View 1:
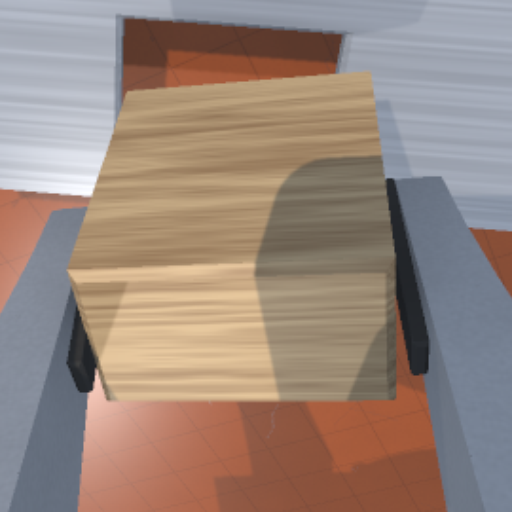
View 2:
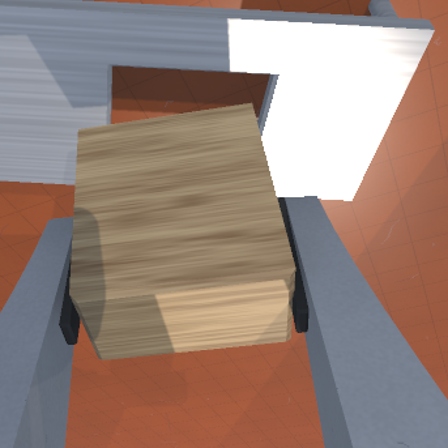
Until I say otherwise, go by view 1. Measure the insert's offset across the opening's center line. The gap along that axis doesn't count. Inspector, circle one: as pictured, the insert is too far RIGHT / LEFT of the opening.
Right
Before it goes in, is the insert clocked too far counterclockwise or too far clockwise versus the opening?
counterclockwise
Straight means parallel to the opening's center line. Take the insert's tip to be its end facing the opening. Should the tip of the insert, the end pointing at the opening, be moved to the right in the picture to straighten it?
No
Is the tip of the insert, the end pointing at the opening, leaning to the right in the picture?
Yes
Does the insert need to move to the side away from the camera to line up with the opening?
No
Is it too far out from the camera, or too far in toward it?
Too far out from the camera, 1 mm.
